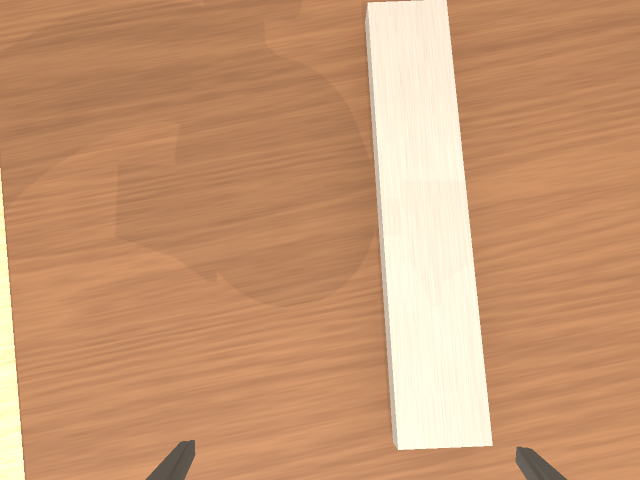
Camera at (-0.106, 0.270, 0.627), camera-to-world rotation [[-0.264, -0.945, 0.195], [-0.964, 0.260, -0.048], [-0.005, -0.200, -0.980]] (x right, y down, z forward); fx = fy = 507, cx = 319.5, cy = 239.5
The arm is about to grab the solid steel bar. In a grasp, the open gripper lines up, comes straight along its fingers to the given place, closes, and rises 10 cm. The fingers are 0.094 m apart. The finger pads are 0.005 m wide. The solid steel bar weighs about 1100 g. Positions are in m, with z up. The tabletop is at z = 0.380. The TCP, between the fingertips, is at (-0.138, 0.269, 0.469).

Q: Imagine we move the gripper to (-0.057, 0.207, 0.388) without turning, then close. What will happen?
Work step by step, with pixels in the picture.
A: Open fingertips: (325, 209) and (518, 212)
Their height above the table: 0.008 m
Way in: clear.
The fingers overlap it by 0.010 m from their tips.
Width at the pads: 0.040 m
Once gripped, the pads press on it head-on.
Weight: about 1100 g
Center of mass: (421, 208)
The pads can hold that.
Answer: It's held firmly, and lifts cleanly.
